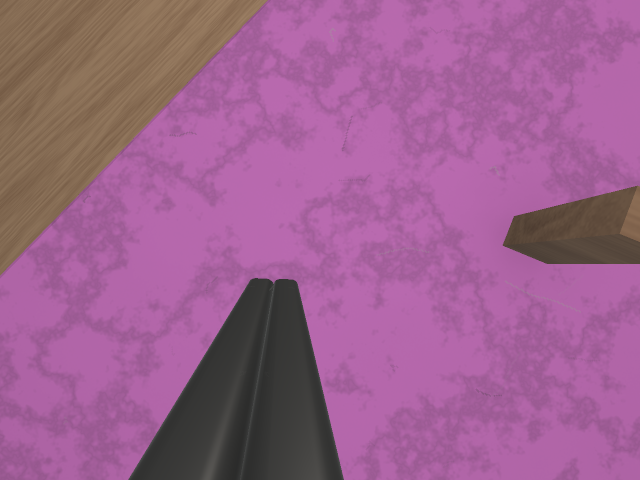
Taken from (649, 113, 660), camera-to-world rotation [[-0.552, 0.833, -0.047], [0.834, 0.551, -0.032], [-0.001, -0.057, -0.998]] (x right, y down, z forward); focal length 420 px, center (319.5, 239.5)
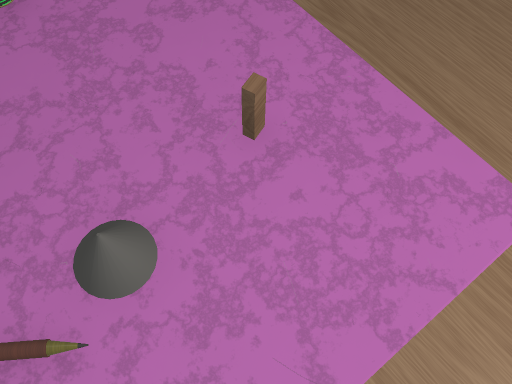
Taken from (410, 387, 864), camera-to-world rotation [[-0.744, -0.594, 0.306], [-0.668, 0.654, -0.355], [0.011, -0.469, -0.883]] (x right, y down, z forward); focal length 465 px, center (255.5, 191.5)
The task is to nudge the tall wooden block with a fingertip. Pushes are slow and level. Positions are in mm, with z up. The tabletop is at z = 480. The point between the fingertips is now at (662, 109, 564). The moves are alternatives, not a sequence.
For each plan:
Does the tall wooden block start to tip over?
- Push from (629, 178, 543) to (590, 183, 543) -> Yes
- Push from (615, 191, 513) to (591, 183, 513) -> Yes
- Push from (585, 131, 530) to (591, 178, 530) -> Yes
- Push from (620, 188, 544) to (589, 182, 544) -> Yes
